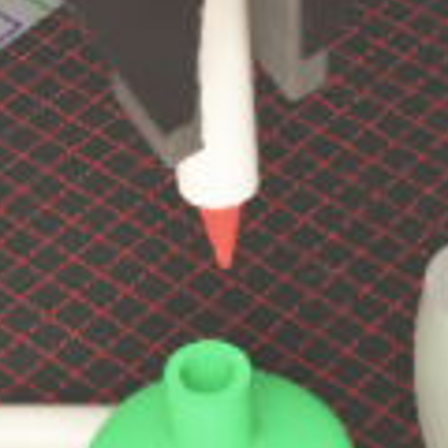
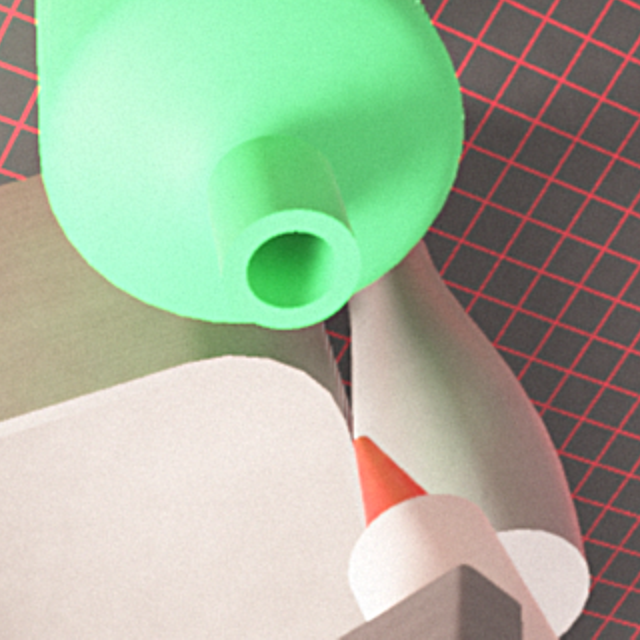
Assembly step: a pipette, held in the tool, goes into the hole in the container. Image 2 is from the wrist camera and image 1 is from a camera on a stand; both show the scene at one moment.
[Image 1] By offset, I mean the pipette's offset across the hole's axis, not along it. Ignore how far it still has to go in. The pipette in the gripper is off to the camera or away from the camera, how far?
Away from the camera, 1.8 mm.
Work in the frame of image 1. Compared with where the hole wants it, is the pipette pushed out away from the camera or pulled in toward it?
Pushed out
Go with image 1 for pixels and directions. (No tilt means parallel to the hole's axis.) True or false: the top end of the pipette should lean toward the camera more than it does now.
True
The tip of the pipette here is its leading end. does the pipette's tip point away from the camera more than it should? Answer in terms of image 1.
no
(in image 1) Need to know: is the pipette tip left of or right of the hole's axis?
right
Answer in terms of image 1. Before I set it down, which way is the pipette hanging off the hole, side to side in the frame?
Right
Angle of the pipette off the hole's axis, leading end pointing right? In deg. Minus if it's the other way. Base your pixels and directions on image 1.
-0.6
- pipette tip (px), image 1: (225, 264)
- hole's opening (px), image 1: (207, 372)
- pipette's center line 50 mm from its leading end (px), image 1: (206, 25)
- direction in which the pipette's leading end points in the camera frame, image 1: [0.04, 0.77, 0.63]
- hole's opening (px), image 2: (292, 270)
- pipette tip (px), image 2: (361, 442)
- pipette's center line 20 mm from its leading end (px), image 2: (428, 568)
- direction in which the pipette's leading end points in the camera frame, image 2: [-0.38, -0.44, 0.82]
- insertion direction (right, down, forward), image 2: [-0.26, -0.48, 0.84]
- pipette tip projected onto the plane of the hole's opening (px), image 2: (320, 298)
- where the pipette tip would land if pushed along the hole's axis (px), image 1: (233, 363)
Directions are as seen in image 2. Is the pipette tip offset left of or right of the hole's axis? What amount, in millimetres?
right, 2.3 mm
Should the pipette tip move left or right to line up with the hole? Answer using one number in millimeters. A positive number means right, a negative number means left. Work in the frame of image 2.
-2.3
